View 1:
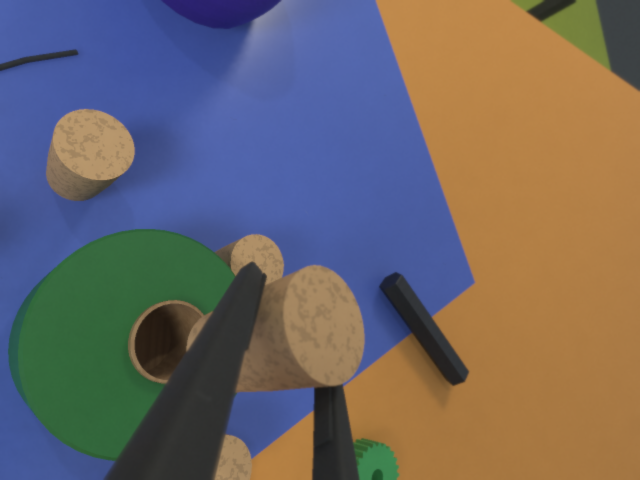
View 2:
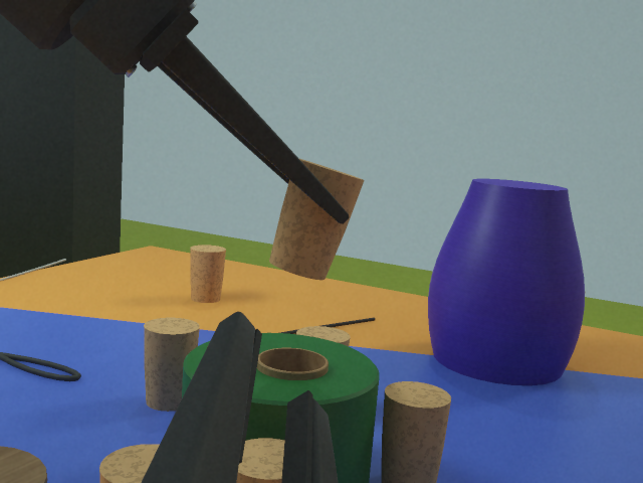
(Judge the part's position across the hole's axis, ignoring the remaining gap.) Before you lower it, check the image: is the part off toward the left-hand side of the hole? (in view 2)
Yes
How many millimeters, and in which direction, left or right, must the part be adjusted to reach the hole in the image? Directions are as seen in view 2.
0.9 mm, right
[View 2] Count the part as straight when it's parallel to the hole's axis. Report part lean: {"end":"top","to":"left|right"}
{"end":"top","to":"right"}
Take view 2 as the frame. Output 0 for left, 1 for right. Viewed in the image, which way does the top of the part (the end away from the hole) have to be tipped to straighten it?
0
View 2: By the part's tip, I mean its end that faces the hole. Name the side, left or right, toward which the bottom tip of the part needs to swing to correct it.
right
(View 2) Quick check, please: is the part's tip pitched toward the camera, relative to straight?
Yes
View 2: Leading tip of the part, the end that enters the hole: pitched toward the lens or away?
Toward the lens
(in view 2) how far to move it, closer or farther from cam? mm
farther, 2.9 mm
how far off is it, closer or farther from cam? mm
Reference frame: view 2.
closer, 2.9 mm
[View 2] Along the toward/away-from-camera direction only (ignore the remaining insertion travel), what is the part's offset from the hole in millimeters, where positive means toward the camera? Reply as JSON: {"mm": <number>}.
{"mm": 2.9}
